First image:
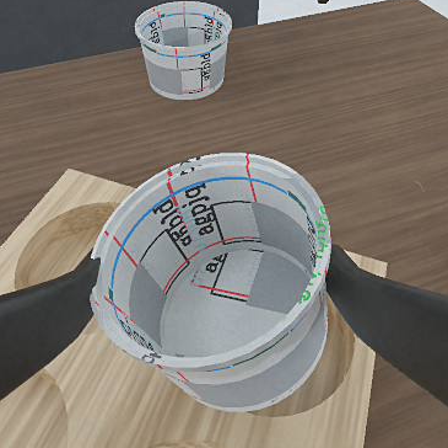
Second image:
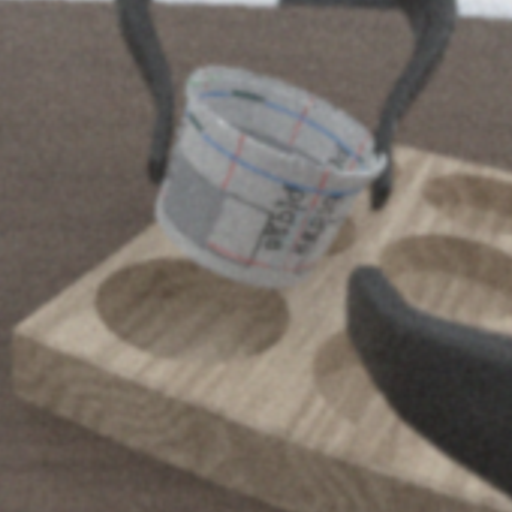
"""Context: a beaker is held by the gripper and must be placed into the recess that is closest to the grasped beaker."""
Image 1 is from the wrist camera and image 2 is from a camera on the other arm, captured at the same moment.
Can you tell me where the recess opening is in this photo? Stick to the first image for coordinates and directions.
(266, 322)

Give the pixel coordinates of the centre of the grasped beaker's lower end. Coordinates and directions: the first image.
(241, 319)

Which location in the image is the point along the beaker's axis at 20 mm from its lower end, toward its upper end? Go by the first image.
(222, 279)

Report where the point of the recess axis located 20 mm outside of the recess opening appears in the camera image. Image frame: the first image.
(271, 287)

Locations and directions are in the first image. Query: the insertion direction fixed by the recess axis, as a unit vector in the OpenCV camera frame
[0.02, 0.74, 0.68]

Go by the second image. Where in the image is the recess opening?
(193, 305)

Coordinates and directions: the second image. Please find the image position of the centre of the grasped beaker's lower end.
(235, 235)

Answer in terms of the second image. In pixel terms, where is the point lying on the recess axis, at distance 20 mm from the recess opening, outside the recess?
(201, 240)

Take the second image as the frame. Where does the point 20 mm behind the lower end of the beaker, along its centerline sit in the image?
(264, 172)

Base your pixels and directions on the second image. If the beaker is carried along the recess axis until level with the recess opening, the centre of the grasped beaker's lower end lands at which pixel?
(227, 293)

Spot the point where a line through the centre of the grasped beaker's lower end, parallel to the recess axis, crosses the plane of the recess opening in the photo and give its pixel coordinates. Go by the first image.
(239, 349)

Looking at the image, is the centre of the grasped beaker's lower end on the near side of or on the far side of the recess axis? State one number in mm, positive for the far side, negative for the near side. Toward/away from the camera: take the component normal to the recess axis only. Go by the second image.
8.4

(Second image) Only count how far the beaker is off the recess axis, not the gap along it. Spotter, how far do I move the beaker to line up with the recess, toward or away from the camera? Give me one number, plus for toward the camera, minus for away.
+8.4 mm

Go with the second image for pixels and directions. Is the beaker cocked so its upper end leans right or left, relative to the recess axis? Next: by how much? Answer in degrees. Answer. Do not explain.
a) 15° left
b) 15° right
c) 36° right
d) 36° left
b
